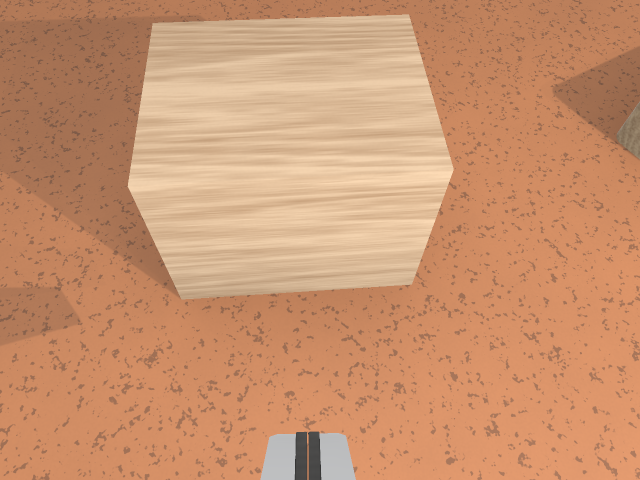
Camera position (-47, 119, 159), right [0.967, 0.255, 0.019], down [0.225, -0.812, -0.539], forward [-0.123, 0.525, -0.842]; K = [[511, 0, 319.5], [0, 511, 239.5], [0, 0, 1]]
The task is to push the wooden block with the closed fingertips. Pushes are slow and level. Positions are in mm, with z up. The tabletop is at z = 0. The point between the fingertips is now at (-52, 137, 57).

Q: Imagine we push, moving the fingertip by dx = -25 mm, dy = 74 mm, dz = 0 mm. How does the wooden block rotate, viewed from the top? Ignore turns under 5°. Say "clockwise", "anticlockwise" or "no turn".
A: no turn

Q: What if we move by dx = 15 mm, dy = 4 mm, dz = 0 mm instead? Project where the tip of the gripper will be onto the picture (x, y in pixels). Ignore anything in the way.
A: (391, 447)

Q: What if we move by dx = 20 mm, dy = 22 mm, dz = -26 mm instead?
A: (408, 400)

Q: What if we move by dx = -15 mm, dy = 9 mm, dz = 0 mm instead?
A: (248, 380)

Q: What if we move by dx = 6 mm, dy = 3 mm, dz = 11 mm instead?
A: (349, 426)

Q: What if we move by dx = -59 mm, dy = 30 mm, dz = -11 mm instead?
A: (111, 268)

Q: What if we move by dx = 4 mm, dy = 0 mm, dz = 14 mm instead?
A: (332, 437)

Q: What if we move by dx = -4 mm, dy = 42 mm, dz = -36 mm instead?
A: (333, 320)
